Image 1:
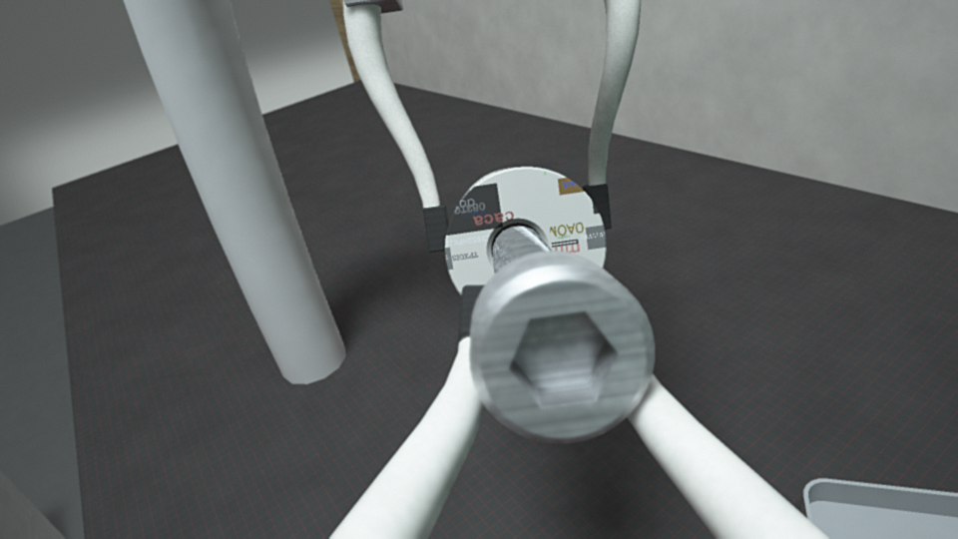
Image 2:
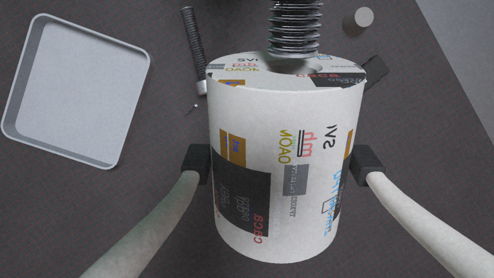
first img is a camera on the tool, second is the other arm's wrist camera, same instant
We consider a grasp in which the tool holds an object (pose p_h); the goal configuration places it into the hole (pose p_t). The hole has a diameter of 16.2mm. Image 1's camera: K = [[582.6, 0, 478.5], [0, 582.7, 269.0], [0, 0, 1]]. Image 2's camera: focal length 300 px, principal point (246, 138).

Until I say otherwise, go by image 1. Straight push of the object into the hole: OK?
Yes. It's lined up and straight, so guide it straight in.
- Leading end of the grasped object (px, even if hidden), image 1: (518, 251)
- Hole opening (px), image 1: (517, 249)
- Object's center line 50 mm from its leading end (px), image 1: (532, 284)
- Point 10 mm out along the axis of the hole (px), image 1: (519, 254)
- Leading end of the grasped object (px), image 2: (292, 54)
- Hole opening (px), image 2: (291, 66)
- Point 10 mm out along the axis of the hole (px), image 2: (294, 33)
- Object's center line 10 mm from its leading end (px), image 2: (295, 19)
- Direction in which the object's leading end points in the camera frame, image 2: [0.00, 0.89, 0.46]
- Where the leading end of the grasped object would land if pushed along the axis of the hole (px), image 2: (291, 66)
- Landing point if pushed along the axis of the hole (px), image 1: (517, 249)
